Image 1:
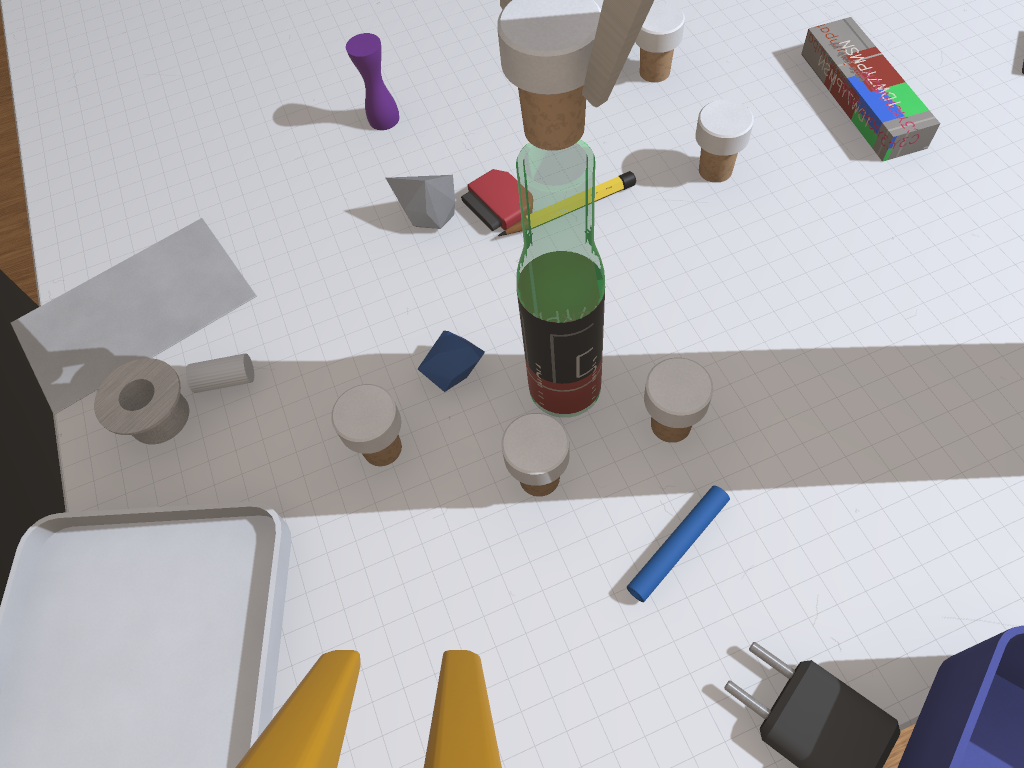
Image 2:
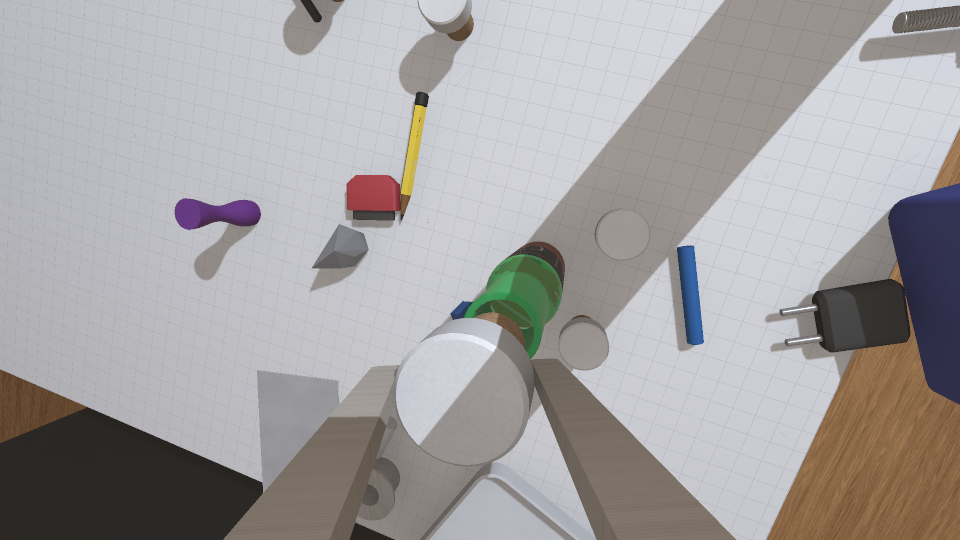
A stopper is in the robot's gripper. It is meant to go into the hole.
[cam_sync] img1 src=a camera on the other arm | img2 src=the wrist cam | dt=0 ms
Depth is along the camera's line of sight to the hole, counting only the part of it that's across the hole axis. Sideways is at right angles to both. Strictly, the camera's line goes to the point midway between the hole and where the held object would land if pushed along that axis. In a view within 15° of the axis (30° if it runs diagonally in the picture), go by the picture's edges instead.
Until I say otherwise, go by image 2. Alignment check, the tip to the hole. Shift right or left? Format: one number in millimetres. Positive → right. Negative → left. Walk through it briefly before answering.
Tip at (492, 344), hole at (501, 331)
Gap along the axis ≈ 14.0 mm
Pushed straight in, it lands at (500, 330)
Its miss has a component of 0.7 px left
Scale that way ≈ 3.05 px/mm
Offset = 0.7 / 3.05 = 0.2 mm
So: 0.2
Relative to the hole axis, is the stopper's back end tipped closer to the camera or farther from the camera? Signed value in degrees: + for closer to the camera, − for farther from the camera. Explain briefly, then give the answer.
Tip at (492, 344)
30 mm back along its center line: (468, 384)
If it were straight, that would be at (468, 385)
The difference has a component of 0.2 px closer to the camera
At about 4.01 px/mm, that's 0.2 / 4.01 = 0.0 mm
Its back end leans asin(0.0 / 30) = 0° that way
So: 0
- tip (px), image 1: (554, 128)
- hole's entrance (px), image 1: (555, 161)
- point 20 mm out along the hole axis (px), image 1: (553, 114)
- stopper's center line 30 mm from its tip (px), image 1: (551, 47)
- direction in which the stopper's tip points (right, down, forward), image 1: [0.08, 0.49, 0.87]
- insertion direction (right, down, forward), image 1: [0.08, 0.49, 0.87]
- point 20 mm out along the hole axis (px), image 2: (489, 351)
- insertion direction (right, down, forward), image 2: [0.21, -0.14, 0.97]
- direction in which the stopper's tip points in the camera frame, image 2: [0.21, -0.14, 0.97]
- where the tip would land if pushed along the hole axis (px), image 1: (555, 160)
